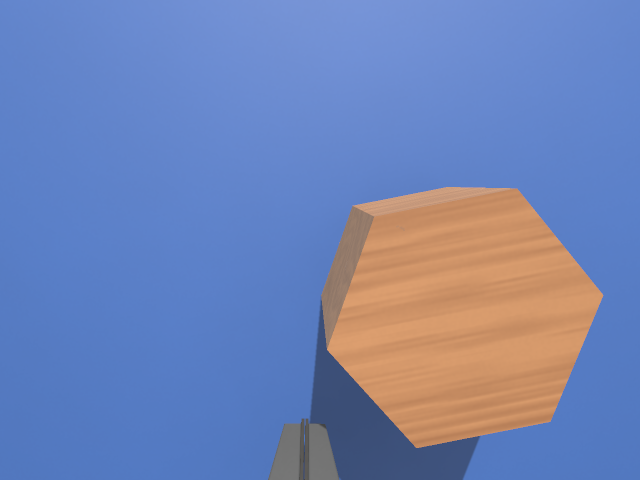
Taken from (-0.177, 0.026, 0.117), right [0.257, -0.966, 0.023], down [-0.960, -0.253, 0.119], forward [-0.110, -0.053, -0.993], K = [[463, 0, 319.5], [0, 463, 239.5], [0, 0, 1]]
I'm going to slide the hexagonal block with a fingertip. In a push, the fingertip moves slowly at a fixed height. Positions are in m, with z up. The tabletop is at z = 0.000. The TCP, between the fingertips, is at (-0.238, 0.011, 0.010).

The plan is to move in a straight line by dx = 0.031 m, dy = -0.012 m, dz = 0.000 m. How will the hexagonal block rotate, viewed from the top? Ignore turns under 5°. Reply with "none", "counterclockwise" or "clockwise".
none
